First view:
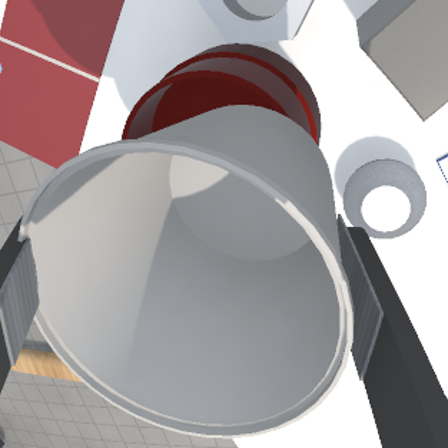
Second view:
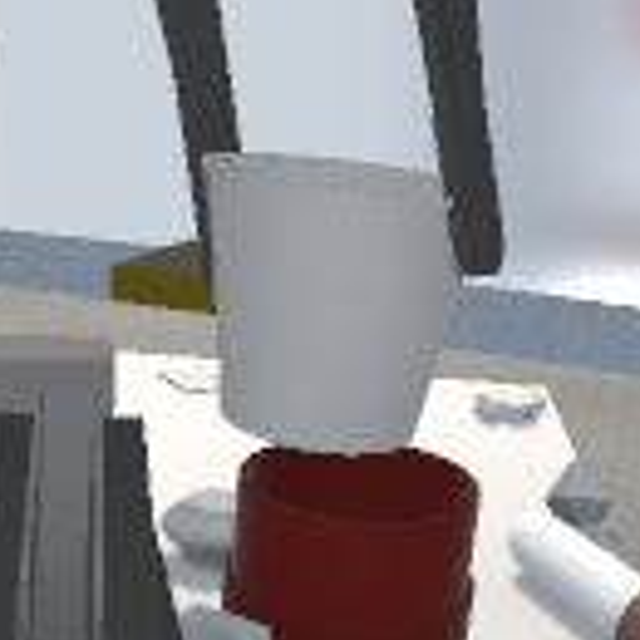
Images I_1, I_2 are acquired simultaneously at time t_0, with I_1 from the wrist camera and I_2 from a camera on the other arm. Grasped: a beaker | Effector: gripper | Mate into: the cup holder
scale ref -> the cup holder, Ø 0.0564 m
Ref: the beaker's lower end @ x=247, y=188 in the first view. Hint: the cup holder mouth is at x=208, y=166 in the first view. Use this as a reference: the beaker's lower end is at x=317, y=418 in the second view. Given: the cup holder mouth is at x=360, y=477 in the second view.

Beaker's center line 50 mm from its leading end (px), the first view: x=188, y=283
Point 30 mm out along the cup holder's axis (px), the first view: x=179, y=205
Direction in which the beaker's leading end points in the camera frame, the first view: [0.34, -0.40, 0.85]
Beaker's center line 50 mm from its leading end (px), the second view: x=342, y=220
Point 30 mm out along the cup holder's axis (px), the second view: x=371, y=358
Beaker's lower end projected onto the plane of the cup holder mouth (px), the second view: x=313, y=461
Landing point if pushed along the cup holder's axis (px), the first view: x=254, y=174
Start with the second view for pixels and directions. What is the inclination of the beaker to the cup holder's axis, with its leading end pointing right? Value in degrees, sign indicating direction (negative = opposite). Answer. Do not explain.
-3
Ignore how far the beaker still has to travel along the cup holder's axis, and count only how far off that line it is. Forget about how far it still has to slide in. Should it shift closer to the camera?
Yes
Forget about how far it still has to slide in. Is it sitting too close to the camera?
No
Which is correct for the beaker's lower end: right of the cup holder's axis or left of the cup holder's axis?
Left
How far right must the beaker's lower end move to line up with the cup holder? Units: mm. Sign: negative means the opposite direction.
12
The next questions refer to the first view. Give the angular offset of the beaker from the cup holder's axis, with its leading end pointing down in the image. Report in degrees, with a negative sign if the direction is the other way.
-2
